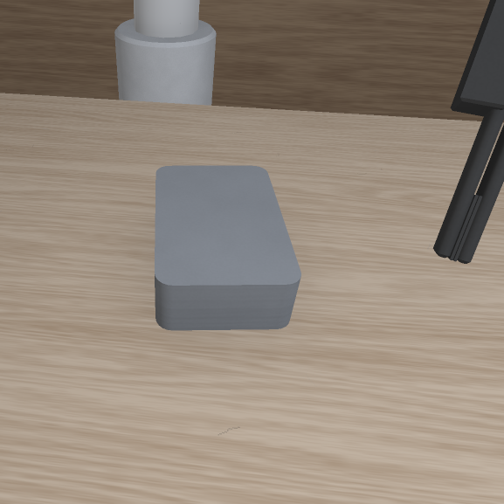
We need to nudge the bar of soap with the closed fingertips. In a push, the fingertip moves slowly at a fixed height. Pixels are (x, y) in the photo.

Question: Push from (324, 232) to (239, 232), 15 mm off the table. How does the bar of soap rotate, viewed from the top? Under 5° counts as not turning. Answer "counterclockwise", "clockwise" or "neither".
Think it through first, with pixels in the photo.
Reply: In the photo, it goes mostly left.
The center of mass is at (216, 238). Projected to the push's height, it's at (217, 233).
The push's line passes through the center of mass.
Pushing left, through the center of mass, slides it with almost no turn.
Answer: neither
